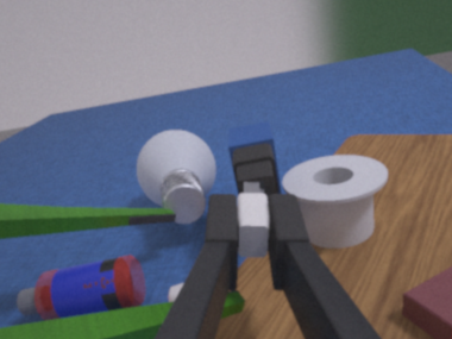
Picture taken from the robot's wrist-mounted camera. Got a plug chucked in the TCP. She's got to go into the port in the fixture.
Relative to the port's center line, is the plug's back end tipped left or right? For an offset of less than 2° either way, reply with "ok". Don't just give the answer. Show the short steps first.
Leading end at (251, 194)
30 mm back along its center line: (252, 227)
If it were straight, that would be at (254, 230)
The difference has a component of 1.2 px left
At about 2.66 px/mm, that's 1.2 / 2.66 = 0.5 mm
Its back end leans asin(0.5 / 30) = 1° that way, so its leading end points right
Final answer: ok

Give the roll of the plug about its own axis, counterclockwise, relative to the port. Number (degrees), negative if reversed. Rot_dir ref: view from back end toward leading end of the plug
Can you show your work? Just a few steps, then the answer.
Across its leading end, its midline runs from (241, 194) to (261, 194)
Matched to the port, that would run from (241, 195) to (260, 192)
So it's rolled about 12° clockwise
Final answer: -12

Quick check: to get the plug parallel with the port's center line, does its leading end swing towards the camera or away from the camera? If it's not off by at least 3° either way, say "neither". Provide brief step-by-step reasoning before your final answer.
If it were straight, the plug would be seen about 27° from end-on
It's seen about 25° from end-on
Its back end leans 27 - 25 = 2° towards the camera, so its leading end points away from the camera
Final answer: neither

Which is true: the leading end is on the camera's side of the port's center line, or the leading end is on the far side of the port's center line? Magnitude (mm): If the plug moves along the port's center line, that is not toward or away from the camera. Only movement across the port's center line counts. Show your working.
Leading end at (251, 194), port at (257, 194)
Gap along the axis ≈ 1.8 mm
Pushed straight in, it lands at (251, 192)
Its miss has a component of 2.5 px towards the camera
Scale that way ≈ 2.0 px/mm
Offset = 2.5 / 2.0 = 1.2 mm
Final answer: Camera's side, 1.2 mm

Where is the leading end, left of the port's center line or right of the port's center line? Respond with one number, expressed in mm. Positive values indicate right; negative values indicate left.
-3.0

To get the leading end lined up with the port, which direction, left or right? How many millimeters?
Right, 3.0 mm
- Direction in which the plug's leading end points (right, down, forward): [0.03, -0.48, 0.87]
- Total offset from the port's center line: 3.3 mm
